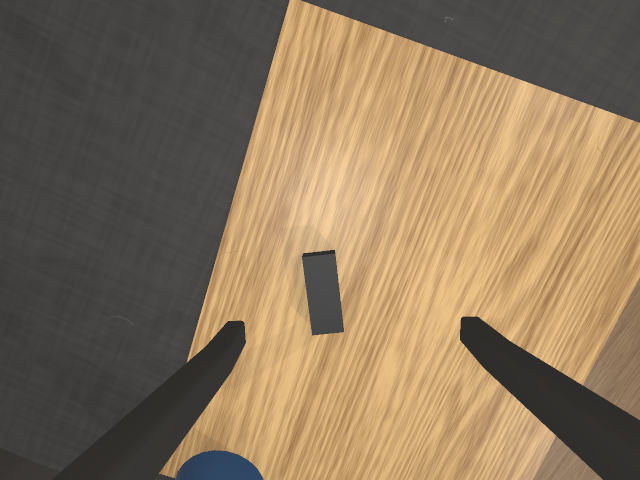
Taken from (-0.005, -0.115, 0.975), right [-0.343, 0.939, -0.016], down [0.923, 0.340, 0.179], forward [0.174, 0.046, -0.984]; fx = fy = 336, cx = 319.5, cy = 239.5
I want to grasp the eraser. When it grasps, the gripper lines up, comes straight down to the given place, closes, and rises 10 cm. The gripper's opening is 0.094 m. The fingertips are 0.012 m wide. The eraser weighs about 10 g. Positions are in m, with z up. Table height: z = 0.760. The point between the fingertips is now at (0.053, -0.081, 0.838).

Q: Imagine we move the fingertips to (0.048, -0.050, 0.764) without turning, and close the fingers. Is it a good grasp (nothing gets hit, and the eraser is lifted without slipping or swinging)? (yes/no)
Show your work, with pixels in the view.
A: Open fingertips: (319, 292) and (463, 289)
Their height above the table: 0.004 m
Way in: a finger hits the eraser at (308, 287).
Answer: no
